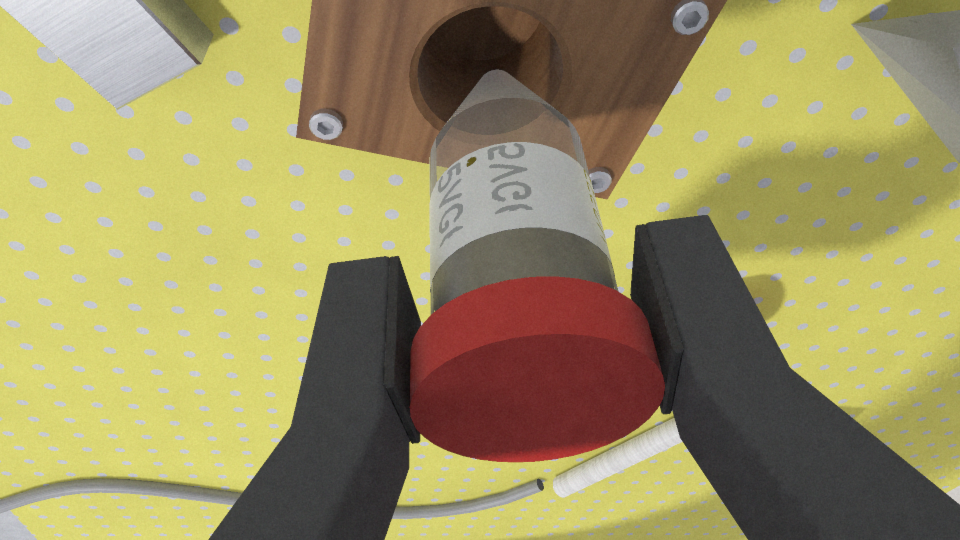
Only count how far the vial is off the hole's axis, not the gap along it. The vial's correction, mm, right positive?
-0.9 mm
